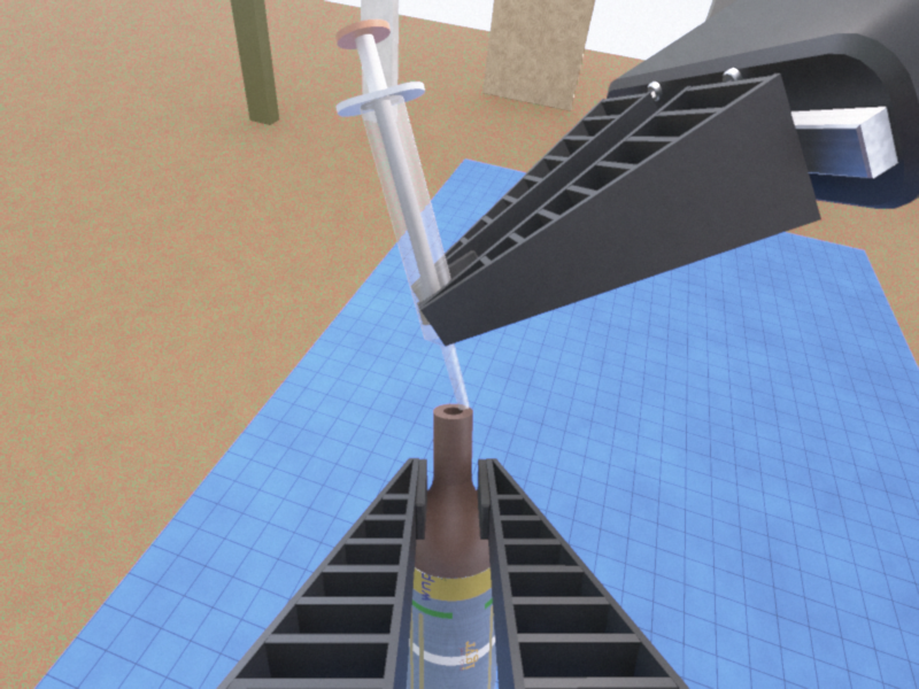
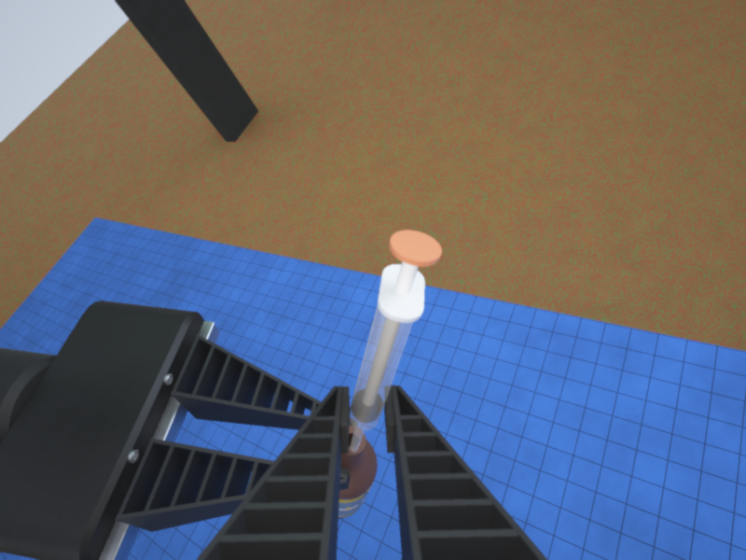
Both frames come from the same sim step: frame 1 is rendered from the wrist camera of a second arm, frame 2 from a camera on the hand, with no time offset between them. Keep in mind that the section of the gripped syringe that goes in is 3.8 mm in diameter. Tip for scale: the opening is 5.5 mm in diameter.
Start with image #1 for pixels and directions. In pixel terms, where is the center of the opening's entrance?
(453, 411)
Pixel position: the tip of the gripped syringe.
(464, 407)
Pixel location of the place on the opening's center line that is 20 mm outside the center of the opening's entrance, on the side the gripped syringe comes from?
(453, 341)
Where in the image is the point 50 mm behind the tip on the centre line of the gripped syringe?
(416, 231)
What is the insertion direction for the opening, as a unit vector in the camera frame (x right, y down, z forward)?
[-0.01, 0.96, 0.27]
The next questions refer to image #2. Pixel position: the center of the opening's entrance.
(352, 440)
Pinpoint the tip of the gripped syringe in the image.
(353, 448)
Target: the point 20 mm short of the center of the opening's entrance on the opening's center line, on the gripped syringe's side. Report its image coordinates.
(355, 424)
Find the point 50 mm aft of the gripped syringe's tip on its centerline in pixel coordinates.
(378, 367)
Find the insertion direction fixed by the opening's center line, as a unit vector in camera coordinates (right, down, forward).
[-0.10, 0.58, 0.81]
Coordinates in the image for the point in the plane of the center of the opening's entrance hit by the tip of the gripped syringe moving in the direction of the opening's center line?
(353, 448)
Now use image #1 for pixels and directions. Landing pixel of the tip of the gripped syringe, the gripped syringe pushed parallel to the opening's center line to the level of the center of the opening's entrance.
(464, 409)
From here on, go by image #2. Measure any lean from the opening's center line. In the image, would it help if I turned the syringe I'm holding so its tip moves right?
Yes
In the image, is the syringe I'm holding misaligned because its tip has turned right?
No
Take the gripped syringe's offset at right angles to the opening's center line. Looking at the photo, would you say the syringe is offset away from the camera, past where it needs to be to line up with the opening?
No
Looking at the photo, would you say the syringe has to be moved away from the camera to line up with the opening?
Yes
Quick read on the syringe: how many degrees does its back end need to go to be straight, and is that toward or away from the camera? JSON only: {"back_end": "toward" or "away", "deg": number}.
{"back_end": "toward", "deg": 15}
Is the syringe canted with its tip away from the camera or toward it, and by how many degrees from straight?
Tip toward the camera, 15°
